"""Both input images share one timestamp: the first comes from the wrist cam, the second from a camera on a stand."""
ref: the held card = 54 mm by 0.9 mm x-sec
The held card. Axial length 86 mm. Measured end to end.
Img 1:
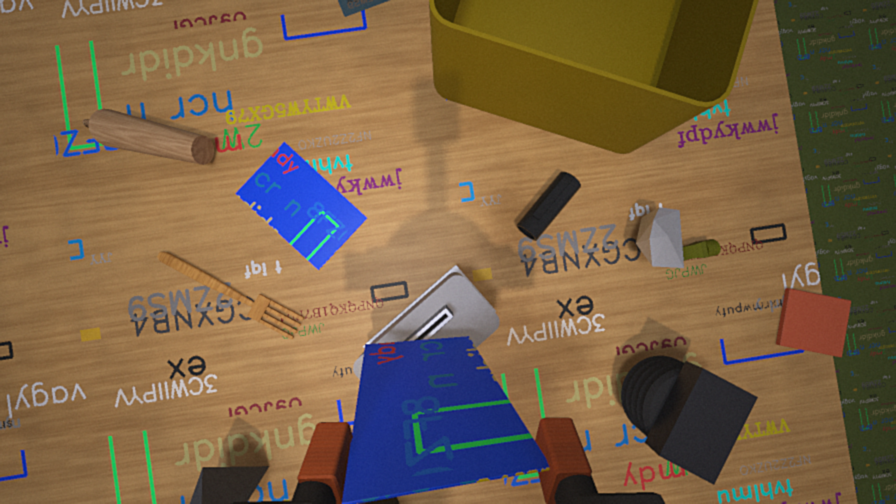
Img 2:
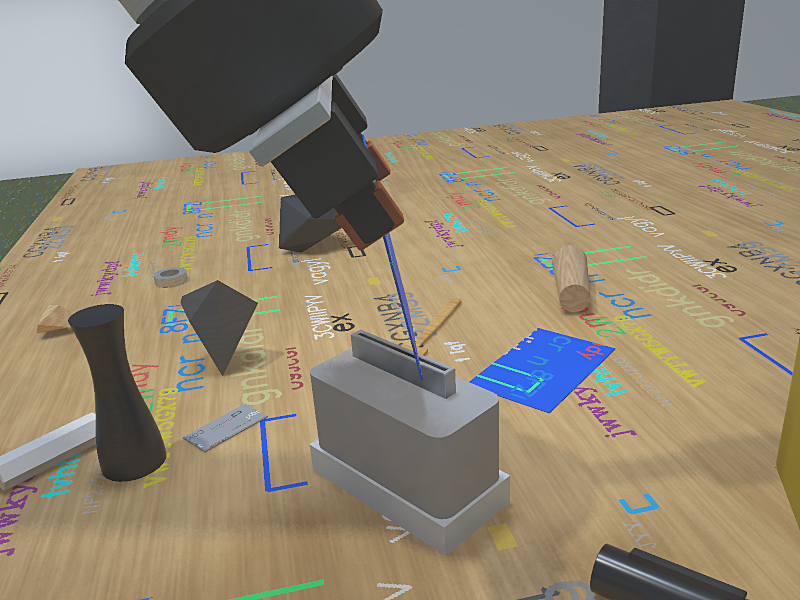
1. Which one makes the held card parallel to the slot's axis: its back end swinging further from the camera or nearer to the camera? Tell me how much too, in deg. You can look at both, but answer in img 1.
5.8 degrees nearer
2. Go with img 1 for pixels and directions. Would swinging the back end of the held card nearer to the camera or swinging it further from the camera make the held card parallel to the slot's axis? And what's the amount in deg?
5.8 degrees nearer
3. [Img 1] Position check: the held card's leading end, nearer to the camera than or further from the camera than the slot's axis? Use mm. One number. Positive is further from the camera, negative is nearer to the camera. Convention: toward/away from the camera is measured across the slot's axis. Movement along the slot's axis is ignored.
-7.9
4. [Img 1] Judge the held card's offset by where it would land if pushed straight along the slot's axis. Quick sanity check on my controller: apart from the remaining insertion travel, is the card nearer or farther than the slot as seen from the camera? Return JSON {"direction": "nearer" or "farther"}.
{"direction": "nearer"}
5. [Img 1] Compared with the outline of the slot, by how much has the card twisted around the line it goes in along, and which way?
Clockwise, 40.4°.
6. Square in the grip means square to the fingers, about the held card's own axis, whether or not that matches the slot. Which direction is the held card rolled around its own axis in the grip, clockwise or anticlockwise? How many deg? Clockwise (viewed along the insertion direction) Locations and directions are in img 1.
0.9 degrees clockwise
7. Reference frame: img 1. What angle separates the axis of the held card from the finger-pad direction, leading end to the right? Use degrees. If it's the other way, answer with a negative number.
-10.3
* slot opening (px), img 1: (408, 348)
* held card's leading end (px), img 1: (418, 340)
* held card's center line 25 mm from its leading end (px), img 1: (424, 364)
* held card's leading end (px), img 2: (414, 340)
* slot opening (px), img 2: (399, 350)
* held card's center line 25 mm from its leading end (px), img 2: (402, 294)
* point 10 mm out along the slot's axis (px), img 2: (398, 330)
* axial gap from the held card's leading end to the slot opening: 7.6 mm
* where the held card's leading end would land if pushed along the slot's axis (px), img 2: (415, 355)
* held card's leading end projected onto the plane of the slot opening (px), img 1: (419, 336)
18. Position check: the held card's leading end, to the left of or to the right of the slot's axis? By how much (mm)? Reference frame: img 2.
6.5 mm right
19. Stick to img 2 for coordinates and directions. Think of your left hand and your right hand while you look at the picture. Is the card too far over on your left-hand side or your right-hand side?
It's too far over on the right-hand side.
